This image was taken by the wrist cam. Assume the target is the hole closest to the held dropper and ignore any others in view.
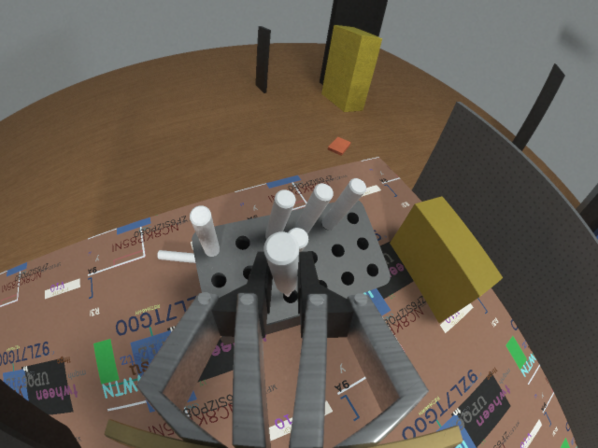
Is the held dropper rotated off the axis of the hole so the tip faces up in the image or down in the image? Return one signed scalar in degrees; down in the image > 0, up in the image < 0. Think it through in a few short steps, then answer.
Tip at (287,295)
50 mm back along its center line: (285,281)
If it were straight, that would be at (303,283)
The difference has a component of 1.9 px up in the image
At about 1.88 px/mm, that's 1.9 / 1.88 = 1.0 mm
Its tail end leans asin(1.0 / 50) = 1° that way, so its tip points down in the image
So: 1
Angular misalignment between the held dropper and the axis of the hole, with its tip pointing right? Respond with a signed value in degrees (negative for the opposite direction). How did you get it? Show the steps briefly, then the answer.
Tip at (287,295)
50 mm back along its center line: (285,281)
If it were straight, that would be at (303,283)
The difference has a component of 17.4 px left
At about 1.89 px/mm, that's 17.4 / 1.89 = 9.2 mm
Its tail end leans asin(9.2 / 50) = 11° that way, so its tip points right
So: 11
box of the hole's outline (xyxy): [282, 288, 298, 303]
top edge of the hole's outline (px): (290,288)
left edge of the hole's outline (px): (282,295)
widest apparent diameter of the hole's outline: 15 px
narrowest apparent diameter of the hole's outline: 15 px
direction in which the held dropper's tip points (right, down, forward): [-0.02, 0.41, 0.91]
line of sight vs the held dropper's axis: 8 degrees
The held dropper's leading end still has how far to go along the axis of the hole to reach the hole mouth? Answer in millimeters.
Unclear when looking along the axis: about 0 to 12 mm. A look from the side would settle it.
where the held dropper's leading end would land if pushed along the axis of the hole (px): (287,295)
